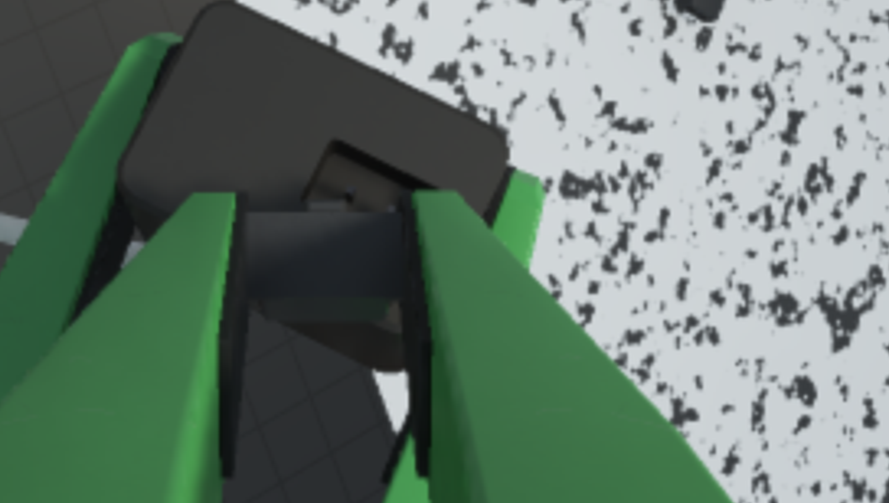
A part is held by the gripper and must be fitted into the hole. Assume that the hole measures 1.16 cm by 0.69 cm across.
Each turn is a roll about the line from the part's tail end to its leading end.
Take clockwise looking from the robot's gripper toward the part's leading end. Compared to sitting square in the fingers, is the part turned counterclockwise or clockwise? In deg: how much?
0°
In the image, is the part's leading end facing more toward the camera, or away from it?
Away
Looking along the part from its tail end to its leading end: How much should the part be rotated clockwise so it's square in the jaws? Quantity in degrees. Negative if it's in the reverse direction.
0
